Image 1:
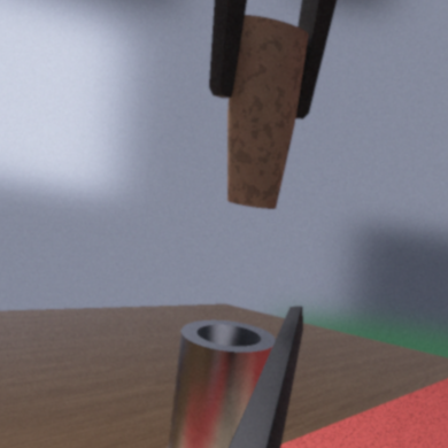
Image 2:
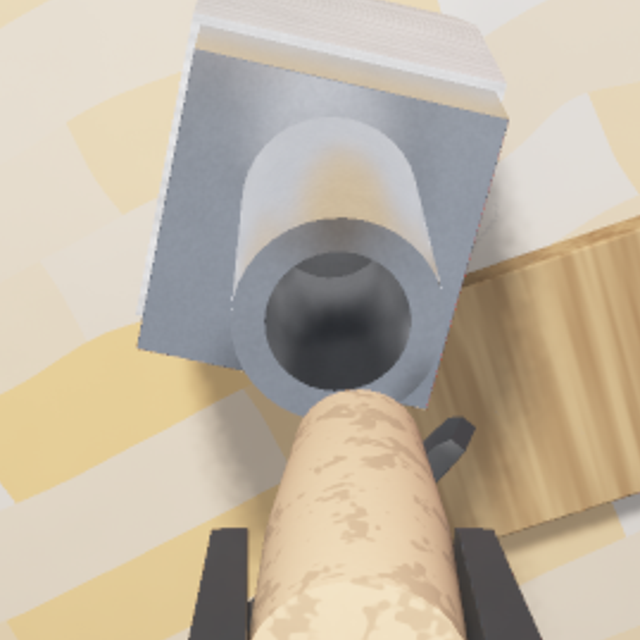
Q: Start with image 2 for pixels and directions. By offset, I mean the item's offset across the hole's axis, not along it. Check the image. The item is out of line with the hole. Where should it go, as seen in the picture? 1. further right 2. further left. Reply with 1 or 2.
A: 2
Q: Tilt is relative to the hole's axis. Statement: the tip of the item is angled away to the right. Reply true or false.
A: true
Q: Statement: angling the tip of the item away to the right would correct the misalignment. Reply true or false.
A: false
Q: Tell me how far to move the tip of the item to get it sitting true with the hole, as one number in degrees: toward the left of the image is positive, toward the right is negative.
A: 2°
